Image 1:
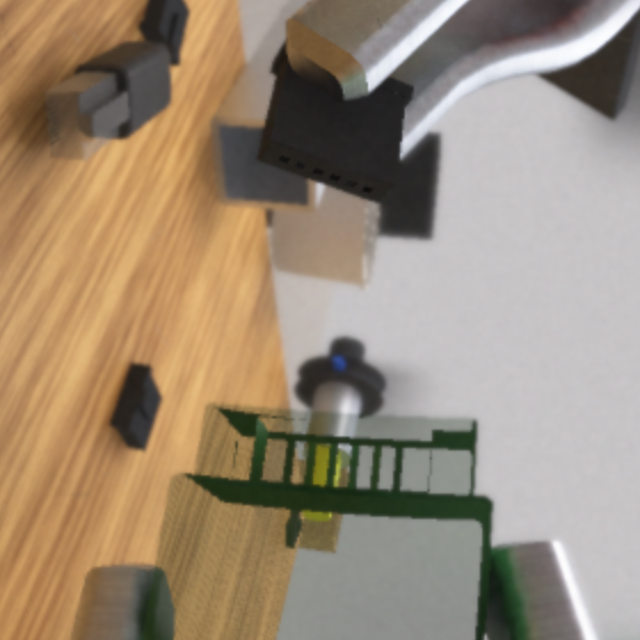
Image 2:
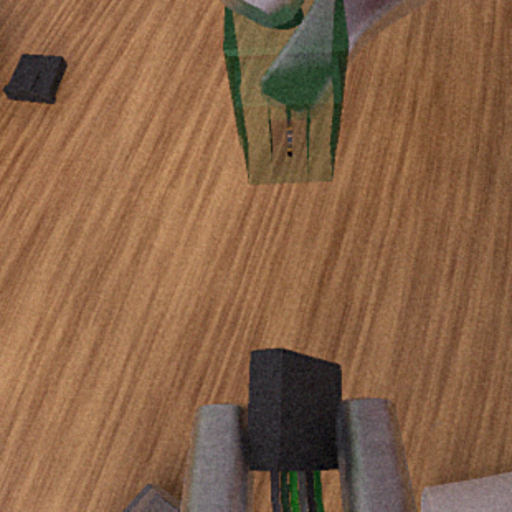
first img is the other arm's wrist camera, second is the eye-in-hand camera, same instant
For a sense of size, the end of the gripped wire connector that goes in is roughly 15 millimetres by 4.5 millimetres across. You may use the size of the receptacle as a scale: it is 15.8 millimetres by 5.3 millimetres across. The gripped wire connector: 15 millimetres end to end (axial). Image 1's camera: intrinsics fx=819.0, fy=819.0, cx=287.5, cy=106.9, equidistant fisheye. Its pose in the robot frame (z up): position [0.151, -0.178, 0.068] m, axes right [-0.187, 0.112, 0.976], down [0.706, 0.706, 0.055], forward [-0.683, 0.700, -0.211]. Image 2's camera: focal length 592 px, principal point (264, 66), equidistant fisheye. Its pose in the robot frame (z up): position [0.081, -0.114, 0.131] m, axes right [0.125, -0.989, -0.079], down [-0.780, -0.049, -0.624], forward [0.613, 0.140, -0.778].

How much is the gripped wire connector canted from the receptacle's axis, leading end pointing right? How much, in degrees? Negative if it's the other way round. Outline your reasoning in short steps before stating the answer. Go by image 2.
Leading end at (298, 357)
10 mm back along its center line: (297, 433)
If it were straight, that would be at (301, 433)
The difference has a component of 3.7 px left
At about 8.18 px/mm, that's 3.7 / 8.18 = 0.5 mm
Its tail end leans asin(0.5 / 10) = 3° that way, so its leading end points right
Answer: 3
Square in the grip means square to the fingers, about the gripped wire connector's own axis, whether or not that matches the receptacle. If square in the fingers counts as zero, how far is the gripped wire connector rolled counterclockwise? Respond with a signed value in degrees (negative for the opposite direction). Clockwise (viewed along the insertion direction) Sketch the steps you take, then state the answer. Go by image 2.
Across its leading end, its midline runs from (283, 359) to (314, 356)
Square in the fingers, that would run from (281, 357) to (316, 357)
So it's rolled about 31° counterclockwise
Answer: 31
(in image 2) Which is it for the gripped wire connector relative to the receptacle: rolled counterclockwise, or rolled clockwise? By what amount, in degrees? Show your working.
Across its leading end, its midline runs from (283, 359) to (314, 356)
Matched to the receptacle, that would run from (281, 357) to (316, 357)
So it's rolled about 31° counterclockwise
Answer: 31 degrees counterclockwise
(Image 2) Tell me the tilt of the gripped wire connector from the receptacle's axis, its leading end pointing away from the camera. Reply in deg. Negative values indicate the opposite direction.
2
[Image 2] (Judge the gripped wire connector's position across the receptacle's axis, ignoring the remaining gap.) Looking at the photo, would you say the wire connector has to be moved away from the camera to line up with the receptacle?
No
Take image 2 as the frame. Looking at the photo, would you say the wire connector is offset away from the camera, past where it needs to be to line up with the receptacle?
Yes
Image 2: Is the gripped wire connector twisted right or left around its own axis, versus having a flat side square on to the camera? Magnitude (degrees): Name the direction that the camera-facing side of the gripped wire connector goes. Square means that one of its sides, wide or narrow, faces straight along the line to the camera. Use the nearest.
31 degrees left
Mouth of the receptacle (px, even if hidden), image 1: (346, 430)
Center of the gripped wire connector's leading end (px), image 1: (326, 174)
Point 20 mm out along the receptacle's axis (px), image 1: (365, 241)
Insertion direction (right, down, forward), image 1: [-0.12, 0.80, -0.59]
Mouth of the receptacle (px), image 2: (290, 149)
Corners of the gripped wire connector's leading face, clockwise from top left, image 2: (250, 349), (282, 346), (341, 363), (312, 366)
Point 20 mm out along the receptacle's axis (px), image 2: (296, 289)
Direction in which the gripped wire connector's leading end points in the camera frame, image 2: [0.03, -0.79, 0.62]
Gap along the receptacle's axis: 28.0 mm
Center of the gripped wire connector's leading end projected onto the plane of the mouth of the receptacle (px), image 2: (290, 164)
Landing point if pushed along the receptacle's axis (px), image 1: (295, 426)
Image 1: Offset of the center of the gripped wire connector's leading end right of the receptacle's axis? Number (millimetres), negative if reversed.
-4.8
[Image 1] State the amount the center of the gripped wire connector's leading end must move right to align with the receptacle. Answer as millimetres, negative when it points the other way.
4.8
